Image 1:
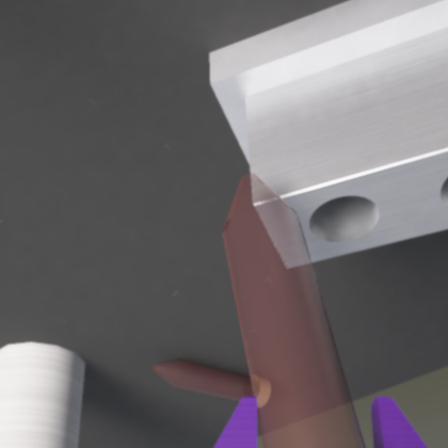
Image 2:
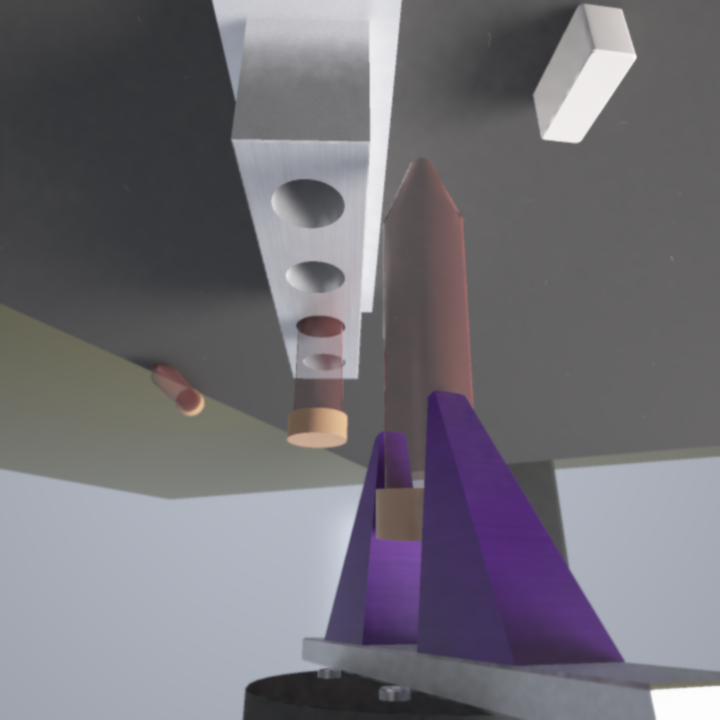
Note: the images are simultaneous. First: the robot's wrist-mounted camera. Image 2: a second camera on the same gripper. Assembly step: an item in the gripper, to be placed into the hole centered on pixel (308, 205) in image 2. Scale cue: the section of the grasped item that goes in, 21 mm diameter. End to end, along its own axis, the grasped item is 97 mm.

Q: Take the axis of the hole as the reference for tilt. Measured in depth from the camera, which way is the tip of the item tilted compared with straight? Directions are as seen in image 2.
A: Toward the camera

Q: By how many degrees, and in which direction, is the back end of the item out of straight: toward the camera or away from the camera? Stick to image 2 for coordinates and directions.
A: 7.2°, away from the camera

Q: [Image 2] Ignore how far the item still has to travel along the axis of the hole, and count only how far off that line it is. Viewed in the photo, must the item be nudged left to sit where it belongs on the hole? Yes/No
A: Yes

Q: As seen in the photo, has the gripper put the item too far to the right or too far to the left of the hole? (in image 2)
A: It has put it too far to the right.

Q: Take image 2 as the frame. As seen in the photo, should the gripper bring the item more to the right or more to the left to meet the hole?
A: It should bring it more to the left.

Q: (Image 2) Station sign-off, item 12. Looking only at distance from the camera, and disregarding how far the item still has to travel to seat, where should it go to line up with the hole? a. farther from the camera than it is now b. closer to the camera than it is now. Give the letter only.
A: a

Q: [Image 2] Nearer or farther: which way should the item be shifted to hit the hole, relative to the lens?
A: Farther
